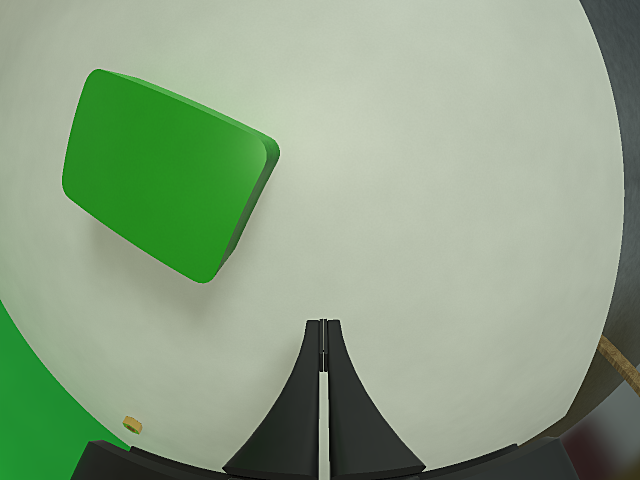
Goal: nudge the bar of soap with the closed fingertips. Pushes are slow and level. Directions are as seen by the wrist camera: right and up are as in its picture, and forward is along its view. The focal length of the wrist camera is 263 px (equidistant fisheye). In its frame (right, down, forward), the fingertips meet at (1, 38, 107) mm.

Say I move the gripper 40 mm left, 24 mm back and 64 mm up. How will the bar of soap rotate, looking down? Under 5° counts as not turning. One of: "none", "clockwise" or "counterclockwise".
counterclockwise

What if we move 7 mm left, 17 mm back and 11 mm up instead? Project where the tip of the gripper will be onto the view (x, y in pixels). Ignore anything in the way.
(303, 313)

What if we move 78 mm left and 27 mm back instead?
(126, 334)

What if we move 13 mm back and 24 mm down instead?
(323, 392)
